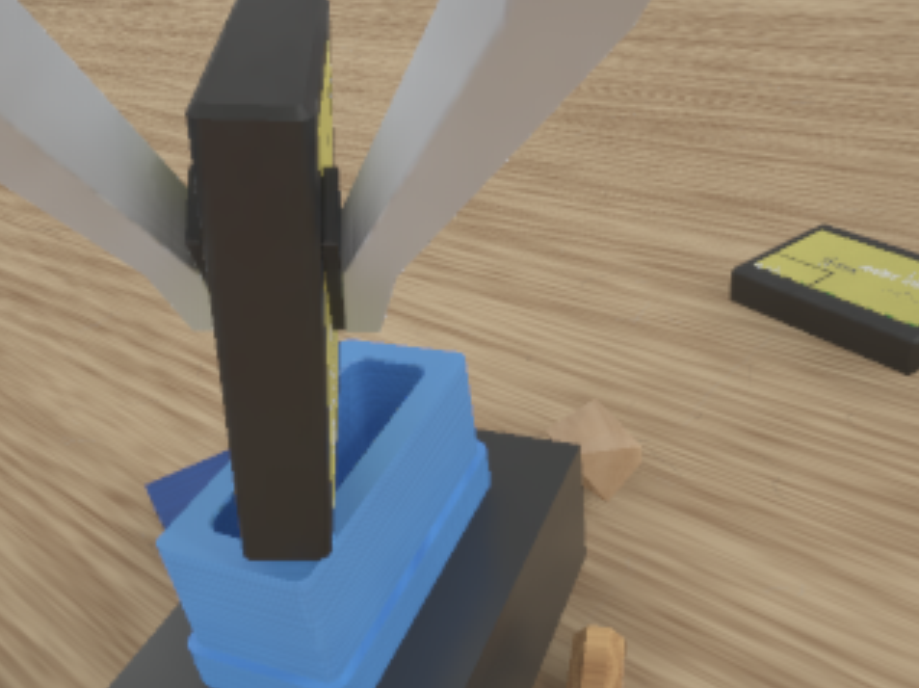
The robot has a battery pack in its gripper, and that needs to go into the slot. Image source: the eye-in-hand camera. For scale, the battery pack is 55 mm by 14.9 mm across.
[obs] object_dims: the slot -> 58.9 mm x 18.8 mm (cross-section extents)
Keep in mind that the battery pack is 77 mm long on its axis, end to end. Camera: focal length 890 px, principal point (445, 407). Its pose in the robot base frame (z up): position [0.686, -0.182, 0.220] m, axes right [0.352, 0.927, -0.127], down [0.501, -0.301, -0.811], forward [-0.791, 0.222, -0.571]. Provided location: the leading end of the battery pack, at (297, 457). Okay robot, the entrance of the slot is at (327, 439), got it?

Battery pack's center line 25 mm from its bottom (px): (289, 349)
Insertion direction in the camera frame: [0.13, 0.81, 0.57]
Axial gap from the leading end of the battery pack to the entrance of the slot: 2.8 mm
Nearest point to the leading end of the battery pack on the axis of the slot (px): (324, 427)
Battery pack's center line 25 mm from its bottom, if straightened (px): (265, 346)
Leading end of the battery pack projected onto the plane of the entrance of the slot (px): (300, 468)

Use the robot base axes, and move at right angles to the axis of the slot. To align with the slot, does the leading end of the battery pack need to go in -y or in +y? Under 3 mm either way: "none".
+y

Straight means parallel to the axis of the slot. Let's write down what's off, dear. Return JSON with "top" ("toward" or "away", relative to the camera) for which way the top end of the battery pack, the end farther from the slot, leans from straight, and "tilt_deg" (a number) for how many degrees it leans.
{"top": "toward", "tilt_deg": 6}

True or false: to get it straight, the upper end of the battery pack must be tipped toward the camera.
False

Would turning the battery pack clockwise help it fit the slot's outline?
Yes.

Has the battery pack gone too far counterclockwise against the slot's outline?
Yes

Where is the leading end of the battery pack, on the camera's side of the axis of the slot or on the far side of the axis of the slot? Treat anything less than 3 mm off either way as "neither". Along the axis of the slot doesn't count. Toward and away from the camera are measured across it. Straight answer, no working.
Camera's side

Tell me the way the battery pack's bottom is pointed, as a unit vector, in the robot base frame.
[-0.11, -0.15, -0.98]

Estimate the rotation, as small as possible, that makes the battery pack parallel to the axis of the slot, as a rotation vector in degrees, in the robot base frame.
[8, -6, 0]

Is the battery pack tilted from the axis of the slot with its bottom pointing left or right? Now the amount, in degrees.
9° left

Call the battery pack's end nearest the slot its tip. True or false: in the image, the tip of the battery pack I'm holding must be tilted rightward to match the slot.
True

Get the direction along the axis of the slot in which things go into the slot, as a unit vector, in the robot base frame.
[0.00, 0.00, -1.00]
